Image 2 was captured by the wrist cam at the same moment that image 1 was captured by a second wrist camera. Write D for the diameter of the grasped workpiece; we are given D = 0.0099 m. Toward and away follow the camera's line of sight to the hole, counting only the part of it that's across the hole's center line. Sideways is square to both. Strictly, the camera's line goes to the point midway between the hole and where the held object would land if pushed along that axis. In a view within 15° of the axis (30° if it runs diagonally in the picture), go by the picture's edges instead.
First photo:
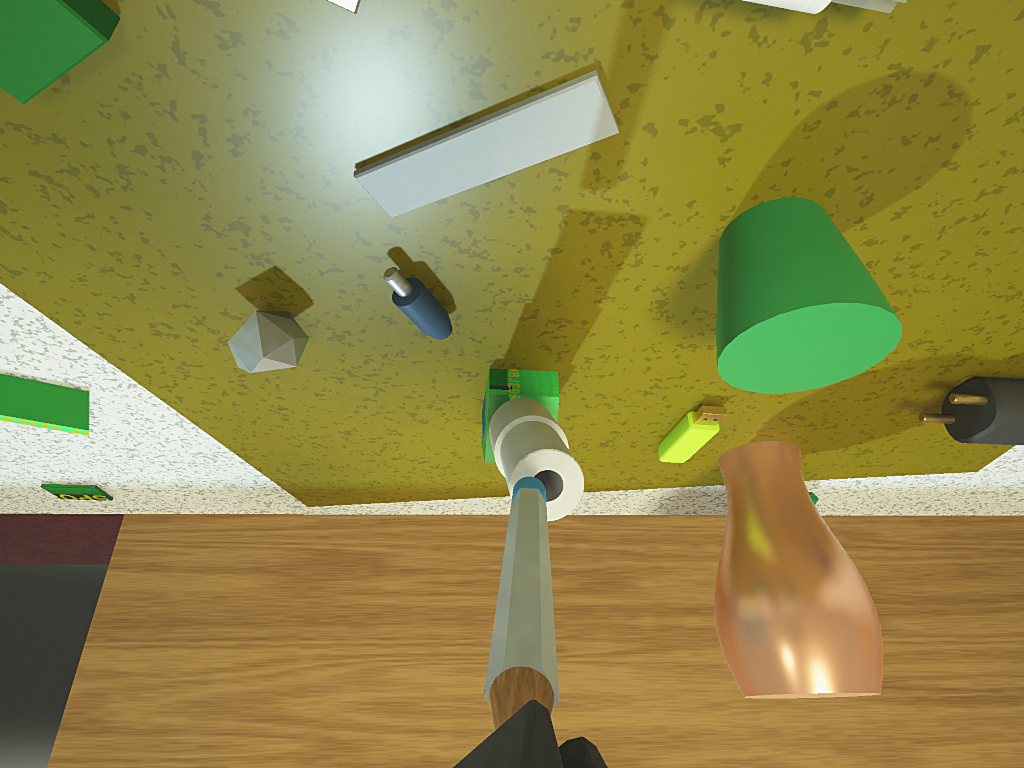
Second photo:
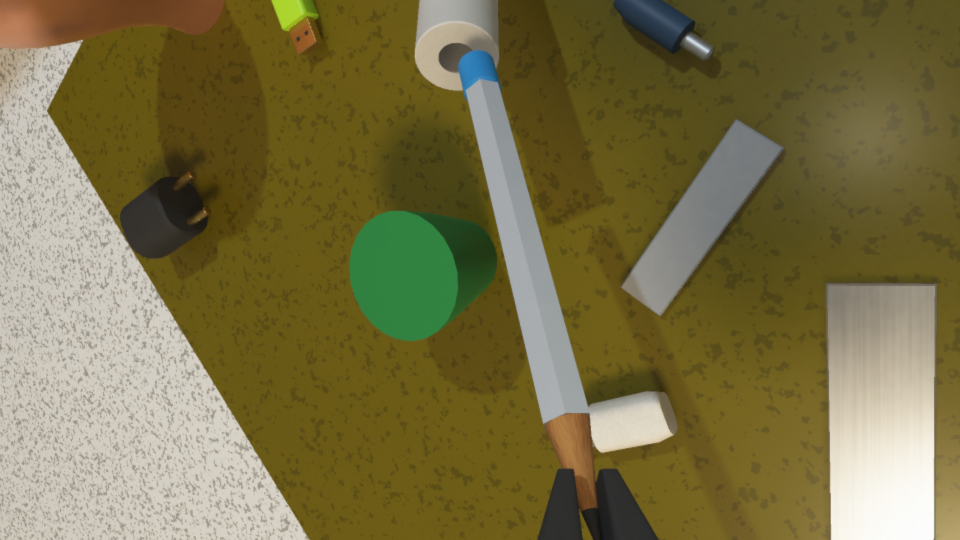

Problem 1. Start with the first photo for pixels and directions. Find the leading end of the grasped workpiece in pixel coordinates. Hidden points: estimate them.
(529, 491)
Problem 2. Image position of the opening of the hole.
(547, 485)
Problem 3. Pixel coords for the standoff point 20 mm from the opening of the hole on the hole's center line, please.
(558, 509)
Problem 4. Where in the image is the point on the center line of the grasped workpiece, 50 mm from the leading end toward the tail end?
(527, 549)
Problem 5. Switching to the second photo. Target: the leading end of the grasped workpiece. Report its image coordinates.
(475, 63)
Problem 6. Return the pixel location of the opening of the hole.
(456, 58)
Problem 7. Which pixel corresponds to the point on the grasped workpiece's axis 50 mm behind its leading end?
(510, 198)
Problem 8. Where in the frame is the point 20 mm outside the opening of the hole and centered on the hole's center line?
(455, 106)
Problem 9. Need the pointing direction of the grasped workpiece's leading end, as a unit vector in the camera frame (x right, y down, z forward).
[-0.16, -0.80, 0.58]
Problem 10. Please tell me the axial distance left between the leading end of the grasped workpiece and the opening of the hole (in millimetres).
7.0 mm
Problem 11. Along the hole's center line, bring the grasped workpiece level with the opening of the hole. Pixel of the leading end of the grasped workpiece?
(475, 47)
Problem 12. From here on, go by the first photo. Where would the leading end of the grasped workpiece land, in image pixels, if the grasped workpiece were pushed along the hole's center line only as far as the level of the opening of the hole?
(526, 484)
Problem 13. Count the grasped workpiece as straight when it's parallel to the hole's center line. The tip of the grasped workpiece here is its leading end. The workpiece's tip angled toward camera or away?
away
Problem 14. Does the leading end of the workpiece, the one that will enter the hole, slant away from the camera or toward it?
away
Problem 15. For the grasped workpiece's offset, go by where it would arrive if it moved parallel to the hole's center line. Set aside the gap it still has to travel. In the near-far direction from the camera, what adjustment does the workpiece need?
Move it farther from the camera.
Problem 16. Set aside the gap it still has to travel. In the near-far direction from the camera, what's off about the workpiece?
It's too near the camera.
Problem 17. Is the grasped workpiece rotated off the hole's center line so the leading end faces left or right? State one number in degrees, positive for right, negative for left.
5.1
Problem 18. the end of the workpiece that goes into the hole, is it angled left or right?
right
